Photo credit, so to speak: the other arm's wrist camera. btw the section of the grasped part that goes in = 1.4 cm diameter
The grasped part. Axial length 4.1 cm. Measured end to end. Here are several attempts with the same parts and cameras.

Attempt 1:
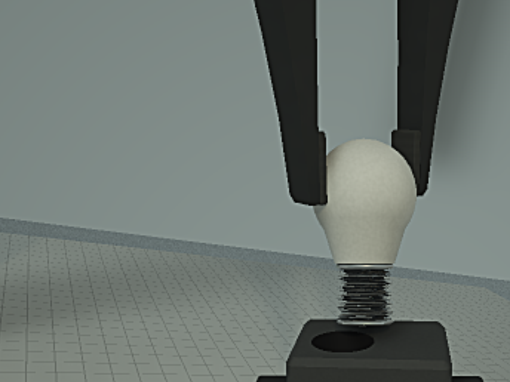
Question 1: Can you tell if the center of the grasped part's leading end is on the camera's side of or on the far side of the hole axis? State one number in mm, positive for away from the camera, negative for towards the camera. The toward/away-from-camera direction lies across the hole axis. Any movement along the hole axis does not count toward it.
4

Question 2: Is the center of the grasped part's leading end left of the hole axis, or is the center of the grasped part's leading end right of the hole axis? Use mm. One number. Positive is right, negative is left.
5
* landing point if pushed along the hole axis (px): (365, 335)

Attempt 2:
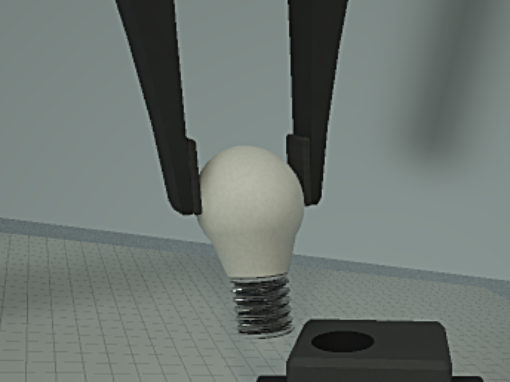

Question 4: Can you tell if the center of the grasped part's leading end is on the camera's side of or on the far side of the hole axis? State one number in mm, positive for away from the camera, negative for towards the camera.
5

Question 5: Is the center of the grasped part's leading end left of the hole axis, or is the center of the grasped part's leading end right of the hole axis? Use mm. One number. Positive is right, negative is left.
-18
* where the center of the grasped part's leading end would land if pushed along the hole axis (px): (266, 336)

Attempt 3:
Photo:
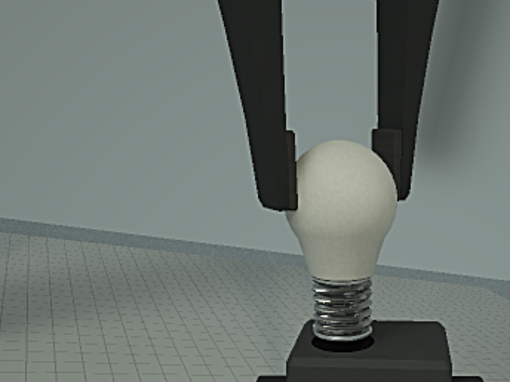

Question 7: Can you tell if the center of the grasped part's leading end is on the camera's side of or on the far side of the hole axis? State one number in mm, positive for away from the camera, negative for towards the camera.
0

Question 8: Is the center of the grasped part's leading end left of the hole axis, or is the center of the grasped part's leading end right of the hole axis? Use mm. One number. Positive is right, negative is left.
0
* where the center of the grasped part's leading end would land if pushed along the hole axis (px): (342, 341)

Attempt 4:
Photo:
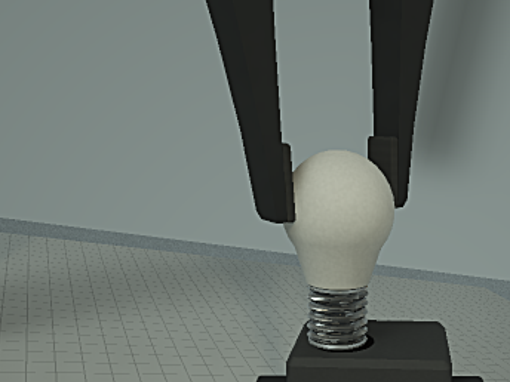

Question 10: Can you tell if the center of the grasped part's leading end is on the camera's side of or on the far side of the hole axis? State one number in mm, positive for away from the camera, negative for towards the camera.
-1

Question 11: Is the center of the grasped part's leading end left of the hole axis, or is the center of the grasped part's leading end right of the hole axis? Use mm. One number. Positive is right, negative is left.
-1
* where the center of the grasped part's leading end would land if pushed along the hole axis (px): (337, 342)

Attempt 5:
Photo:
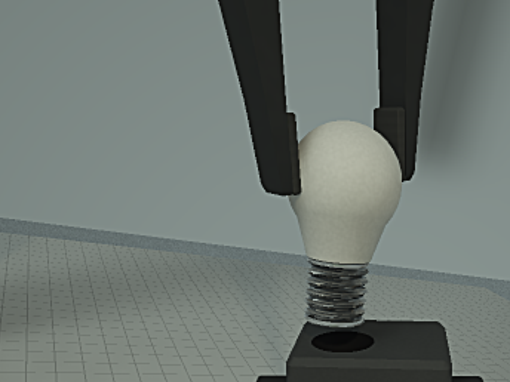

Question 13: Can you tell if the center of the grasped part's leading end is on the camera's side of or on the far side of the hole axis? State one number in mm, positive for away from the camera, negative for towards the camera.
-2

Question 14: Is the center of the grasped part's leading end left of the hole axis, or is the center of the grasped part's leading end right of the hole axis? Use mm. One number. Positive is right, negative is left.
-2
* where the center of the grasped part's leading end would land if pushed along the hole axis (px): (334, 345)

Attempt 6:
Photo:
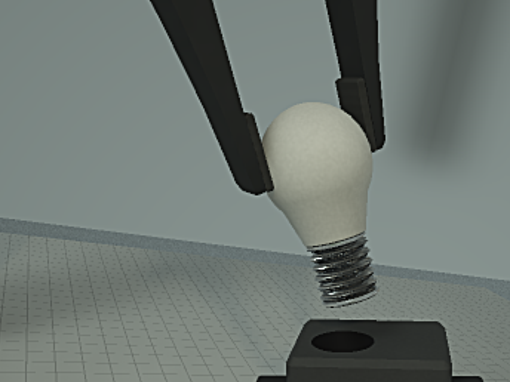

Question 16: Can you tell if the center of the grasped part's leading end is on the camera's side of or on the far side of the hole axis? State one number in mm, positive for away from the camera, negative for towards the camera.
1

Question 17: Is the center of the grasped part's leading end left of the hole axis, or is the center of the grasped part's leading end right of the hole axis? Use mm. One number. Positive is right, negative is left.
2
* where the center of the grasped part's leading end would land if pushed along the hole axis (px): (351, 339)

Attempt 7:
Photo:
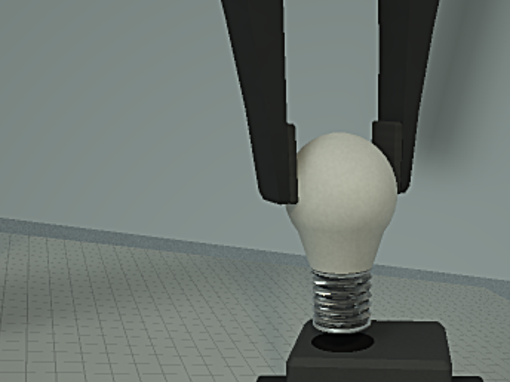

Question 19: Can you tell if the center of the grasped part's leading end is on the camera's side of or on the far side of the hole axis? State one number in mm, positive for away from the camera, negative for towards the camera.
2

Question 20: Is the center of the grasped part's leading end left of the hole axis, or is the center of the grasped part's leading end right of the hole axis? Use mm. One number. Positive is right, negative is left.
0
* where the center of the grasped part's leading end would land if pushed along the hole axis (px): (342, 338)

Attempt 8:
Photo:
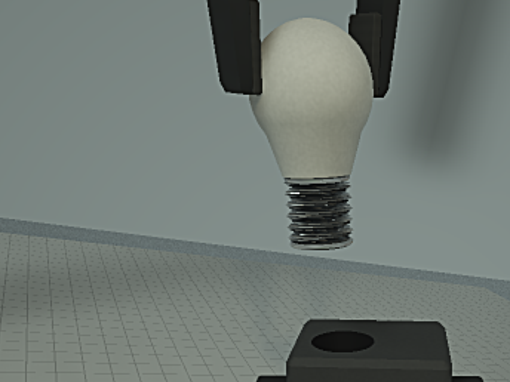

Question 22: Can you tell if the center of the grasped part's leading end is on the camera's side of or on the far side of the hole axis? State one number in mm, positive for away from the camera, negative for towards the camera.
-2

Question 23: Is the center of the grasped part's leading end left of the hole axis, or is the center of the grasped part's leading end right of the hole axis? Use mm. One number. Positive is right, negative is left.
-4
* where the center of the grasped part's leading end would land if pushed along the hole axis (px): (324, 345)
